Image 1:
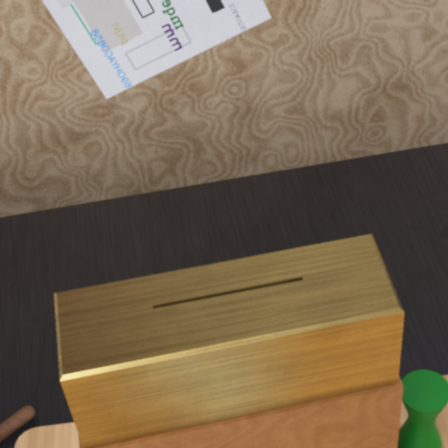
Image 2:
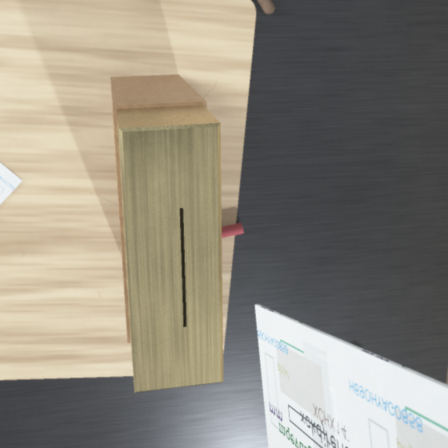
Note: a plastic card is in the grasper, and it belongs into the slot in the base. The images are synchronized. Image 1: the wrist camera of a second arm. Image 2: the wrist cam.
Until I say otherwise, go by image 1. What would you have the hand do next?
Swing the plastic card's rear end 20° to the right and 5° toward the viewer, pivoting on its tip. Shift the plastic card 3.8 mm to the right and 10.3 mm toward the viewer. Then push it straight in.
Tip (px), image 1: (188, 58)
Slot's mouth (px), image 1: (228, 292)
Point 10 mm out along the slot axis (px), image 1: (226, 273)
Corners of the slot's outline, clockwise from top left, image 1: (154, 305), (300, 277), (301, 280), (155, 308)
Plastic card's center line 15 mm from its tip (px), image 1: (164, 15)
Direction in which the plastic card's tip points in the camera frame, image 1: [0.38, 0.67, 0.64]
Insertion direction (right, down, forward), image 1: [0.03, 0.69, 0.72]
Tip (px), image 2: (265, 405)
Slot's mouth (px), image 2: (183, 269)
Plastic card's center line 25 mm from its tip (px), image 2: (305, 439)
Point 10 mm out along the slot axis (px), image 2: (186, 280)
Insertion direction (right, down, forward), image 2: [-0.16, -0.27, 0.95]
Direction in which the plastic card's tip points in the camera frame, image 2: [-0.25, 0.08, 0.96]
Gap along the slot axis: 92.6 mm
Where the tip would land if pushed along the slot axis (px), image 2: (208, 260)
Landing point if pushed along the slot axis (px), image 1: (215, 272)
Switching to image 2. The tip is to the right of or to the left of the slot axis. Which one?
Right
